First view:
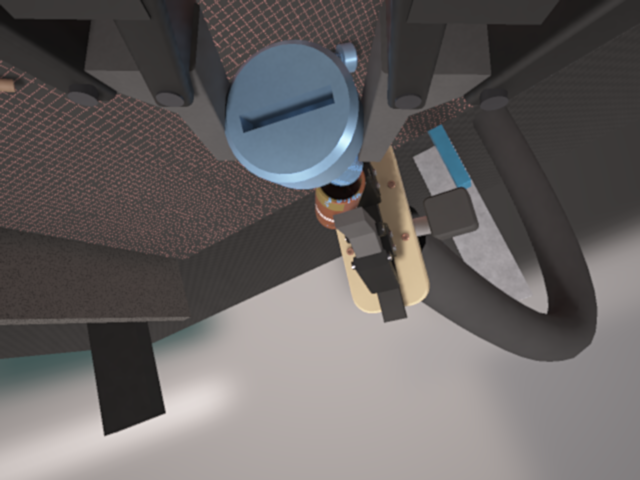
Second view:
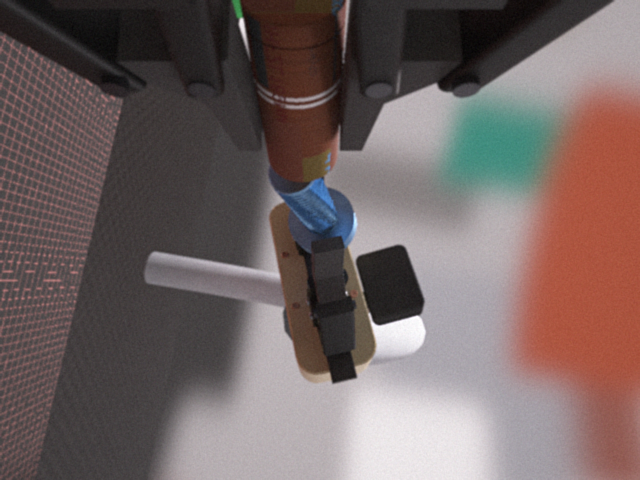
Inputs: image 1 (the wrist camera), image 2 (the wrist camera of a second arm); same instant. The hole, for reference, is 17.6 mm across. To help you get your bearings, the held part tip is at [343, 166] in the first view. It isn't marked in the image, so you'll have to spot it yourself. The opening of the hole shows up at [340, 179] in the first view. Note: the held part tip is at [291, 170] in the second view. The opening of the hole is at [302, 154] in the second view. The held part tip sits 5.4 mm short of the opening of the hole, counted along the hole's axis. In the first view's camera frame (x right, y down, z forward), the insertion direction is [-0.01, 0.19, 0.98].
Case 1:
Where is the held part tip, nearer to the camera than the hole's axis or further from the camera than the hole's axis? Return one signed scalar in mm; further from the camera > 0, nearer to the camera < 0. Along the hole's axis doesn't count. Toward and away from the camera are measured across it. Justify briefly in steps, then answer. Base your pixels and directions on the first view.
The first view: tip at [343, 166], hole at [340, 179]
The second view: tip at [291, 170], hole at [302, 154]
Let g be the gap along the axis, d the offset away from the first view's camera, and s the offset to the right in the first view
s ≈ 0.2 mm
In the first view it looks 5.5 mm out along the axis: 0.34 g + 0.94 d = 5.5
In the second view it looks 4.6 mm out along the axis: 0.65 g + 0.24 d + 0.72 s = 4.6
Solving: g = 5.4 mm, d = 3.9 mm
Final answer: 3.9
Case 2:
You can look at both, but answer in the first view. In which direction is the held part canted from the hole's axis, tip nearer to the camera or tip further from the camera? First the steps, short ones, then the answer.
Tip at [343, 166]
50 mm back along its center line: [312, 135]
If it were straight, that would be at [355, 95]
The difference has a component of 42.4 px nearer to the camera
At about 3.43 px/mm, that's 42.4 / 3.43 = 12.4 mm
Its rear end leans asin(12.4 / 50) = 14° that way, so its tip points further from the camera
Final answer: Further
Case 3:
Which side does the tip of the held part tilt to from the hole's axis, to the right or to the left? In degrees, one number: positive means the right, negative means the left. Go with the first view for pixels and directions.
11
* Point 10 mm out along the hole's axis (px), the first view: [341, 170]
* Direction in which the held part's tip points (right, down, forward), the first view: [0.22, -0.02, 0.97]
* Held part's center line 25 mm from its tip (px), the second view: [307, 196]
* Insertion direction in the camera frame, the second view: [0.00, -0.46, -0.89]
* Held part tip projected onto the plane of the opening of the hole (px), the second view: [290, 159]
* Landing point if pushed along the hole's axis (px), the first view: [342, 171]
